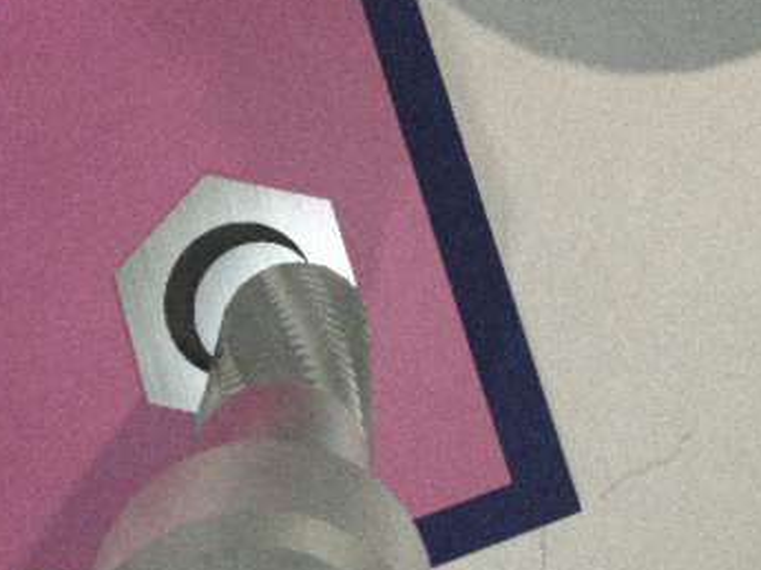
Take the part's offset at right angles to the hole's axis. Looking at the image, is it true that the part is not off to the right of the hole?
No

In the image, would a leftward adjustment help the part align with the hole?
Yes

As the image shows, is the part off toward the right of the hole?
Yes

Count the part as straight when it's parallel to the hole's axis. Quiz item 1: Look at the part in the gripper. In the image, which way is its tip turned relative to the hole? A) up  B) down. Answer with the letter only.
A

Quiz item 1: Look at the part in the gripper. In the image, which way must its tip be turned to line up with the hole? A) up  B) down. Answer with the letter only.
B

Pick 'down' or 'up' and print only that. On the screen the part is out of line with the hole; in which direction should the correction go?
up

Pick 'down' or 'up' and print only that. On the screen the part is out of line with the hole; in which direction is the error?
down
